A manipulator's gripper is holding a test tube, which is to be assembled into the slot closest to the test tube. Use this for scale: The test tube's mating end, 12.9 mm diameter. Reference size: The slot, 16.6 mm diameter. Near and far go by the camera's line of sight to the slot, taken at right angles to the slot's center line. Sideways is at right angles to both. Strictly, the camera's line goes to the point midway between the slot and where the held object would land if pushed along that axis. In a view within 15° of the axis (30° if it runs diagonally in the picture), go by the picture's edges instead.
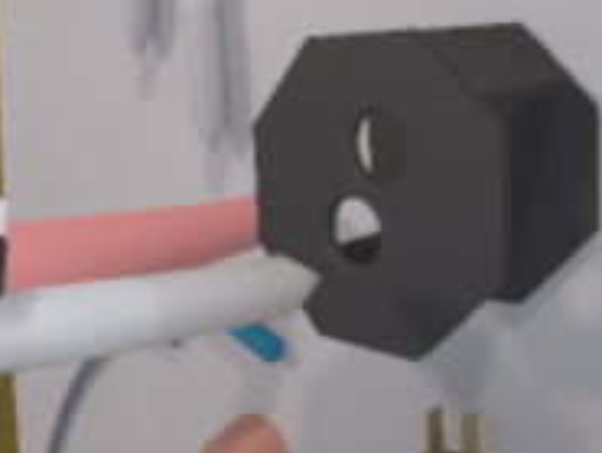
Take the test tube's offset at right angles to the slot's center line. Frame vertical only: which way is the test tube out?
Toward the bottom

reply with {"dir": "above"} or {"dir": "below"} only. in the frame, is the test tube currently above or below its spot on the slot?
{"dir": "below"}

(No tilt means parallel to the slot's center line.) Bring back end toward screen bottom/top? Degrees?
Toward screen bottom, 4°

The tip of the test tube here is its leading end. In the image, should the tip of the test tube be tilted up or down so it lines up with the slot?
up

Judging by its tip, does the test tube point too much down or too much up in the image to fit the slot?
down

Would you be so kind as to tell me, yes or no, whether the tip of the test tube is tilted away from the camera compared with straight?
Yes

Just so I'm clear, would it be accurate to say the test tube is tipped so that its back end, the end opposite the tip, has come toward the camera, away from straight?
Yes
